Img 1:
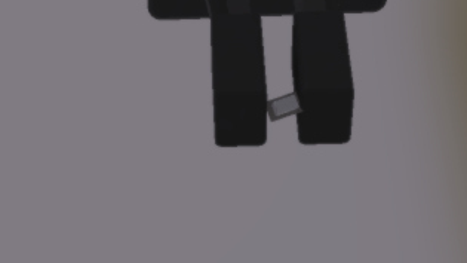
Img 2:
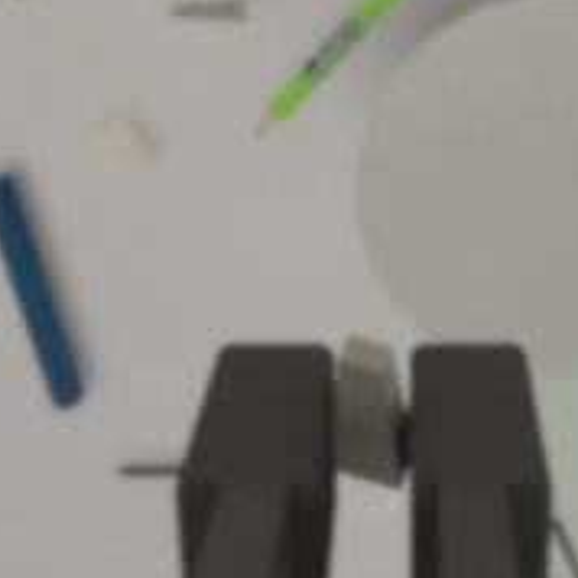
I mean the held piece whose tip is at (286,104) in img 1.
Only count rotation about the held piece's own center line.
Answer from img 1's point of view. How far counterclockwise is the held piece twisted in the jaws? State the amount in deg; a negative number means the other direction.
18
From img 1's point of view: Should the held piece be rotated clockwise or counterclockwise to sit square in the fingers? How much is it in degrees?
clockwise, 18°
